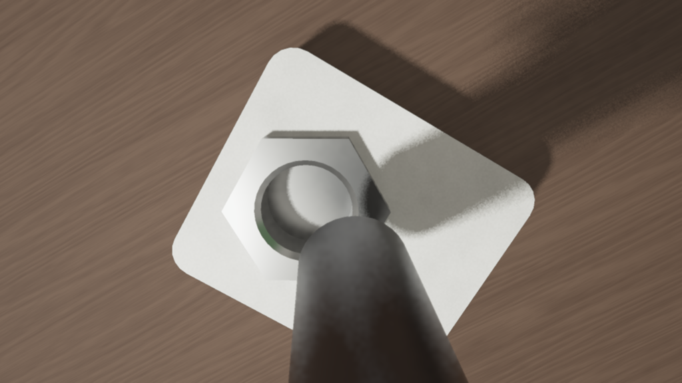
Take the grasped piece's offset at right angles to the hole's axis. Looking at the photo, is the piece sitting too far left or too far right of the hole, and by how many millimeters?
Too far right, 16.6 mm
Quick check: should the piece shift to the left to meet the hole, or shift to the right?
It should shift to the left.
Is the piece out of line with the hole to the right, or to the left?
right
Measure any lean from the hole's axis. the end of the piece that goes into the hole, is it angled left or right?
left
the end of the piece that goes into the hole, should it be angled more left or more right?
right
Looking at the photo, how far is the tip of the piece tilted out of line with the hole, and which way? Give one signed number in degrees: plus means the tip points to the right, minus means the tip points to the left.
-4°
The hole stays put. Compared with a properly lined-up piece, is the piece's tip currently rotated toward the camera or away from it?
The tip is rotated 2° toward the camera.
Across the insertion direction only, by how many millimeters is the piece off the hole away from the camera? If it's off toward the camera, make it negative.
+5.2 mm
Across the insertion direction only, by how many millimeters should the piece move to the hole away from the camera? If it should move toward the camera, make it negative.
-5.2 mm
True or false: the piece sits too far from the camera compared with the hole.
True
